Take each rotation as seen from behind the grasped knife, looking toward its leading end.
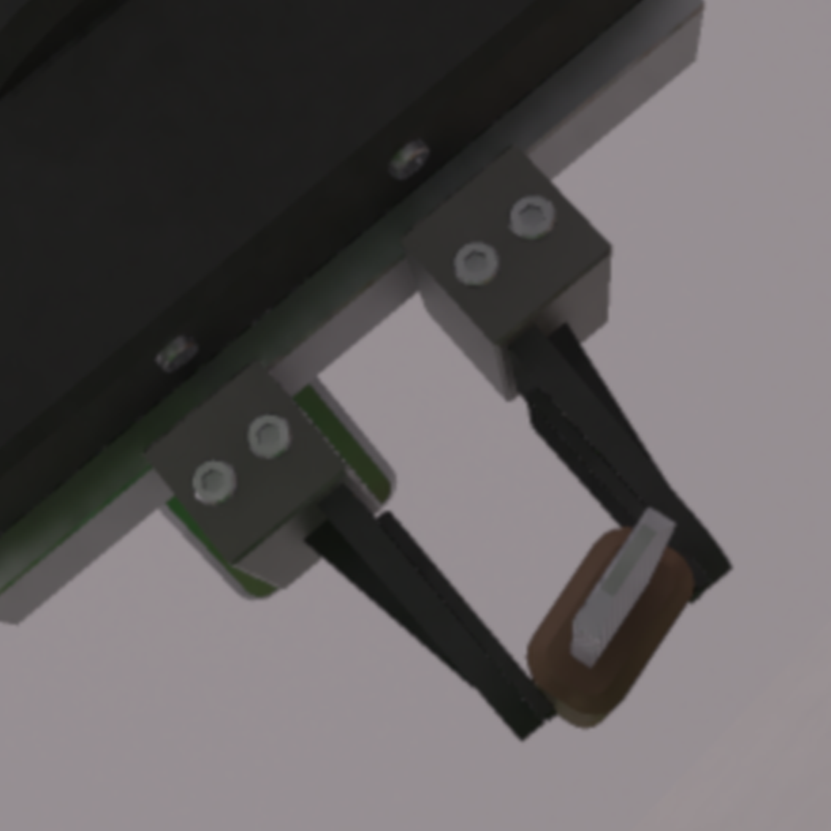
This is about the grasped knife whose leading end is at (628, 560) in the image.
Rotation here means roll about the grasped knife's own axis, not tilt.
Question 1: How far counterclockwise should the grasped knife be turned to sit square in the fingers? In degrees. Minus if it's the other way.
+16

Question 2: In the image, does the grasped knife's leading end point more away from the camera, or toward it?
toward
